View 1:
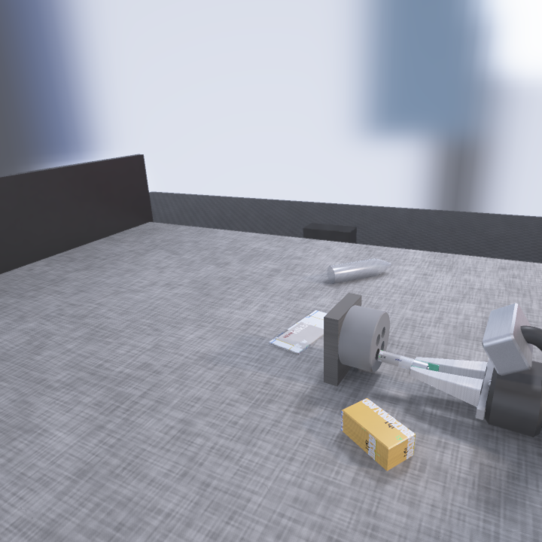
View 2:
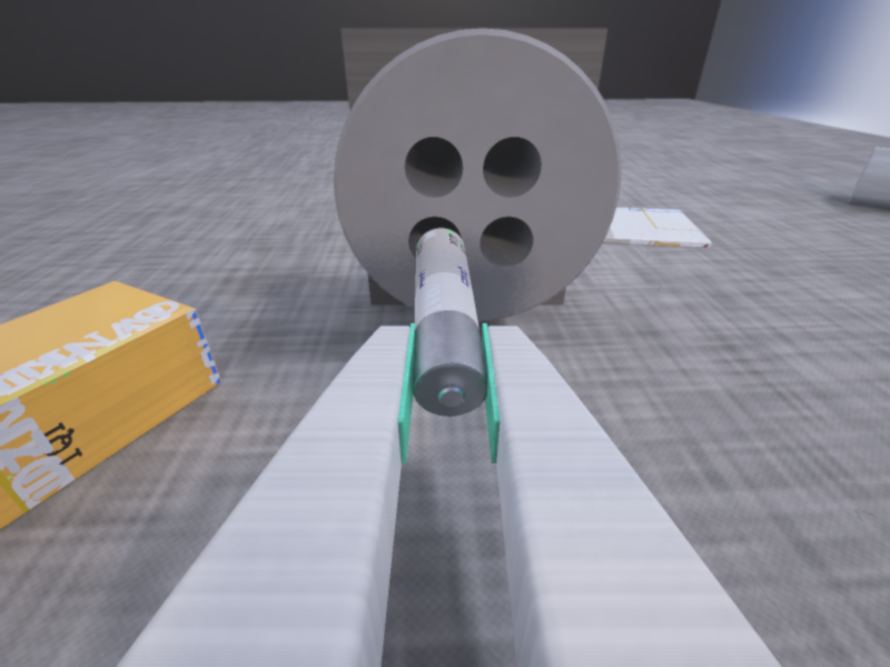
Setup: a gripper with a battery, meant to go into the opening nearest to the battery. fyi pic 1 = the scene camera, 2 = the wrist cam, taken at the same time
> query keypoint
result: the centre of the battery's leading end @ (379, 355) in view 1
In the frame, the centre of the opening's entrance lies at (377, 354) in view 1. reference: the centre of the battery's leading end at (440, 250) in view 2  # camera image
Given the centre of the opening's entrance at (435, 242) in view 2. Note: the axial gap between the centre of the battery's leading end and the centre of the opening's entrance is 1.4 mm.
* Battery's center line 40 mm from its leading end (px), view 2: (449, 372)
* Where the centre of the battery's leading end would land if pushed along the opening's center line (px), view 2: (440, 248)
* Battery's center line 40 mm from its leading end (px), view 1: (422, 367)
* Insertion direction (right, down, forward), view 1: [-0.86, -0.15, 0.50]

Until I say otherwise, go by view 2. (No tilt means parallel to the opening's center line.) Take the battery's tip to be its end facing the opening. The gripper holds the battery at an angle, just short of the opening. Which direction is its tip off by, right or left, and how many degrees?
Left, 3 degrees
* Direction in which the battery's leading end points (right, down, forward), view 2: [-0.05, -0.59, 0.80]

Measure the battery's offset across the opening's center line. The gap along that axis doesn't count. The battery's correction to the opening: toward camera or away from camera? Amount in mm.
Toward camera, 1.2 mm.

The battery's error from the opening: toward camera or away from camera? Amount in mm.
Away from camera, 1.2 mm.
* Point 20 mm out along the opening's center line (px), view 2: (432, 283)
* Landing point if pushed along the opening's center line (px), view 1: (377, 355)

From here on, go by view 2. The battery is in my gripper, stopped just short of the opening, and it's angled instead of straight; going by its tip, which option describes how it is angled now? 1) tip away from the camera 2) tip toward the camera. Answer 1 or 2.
2

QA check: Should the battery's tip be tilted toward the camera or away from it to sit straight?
The tip should be tilted 3° away from the camera.

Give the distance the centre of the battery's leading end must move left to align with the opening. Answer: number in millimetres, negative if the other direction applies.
1.3
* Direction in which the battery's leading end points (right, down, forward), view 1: [-0.88, -0.19, 0.43]

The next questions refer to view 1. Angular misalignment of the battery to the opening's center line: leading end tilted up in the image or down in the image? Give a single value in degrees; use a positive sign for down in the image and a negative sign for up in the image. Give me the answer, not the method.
-1
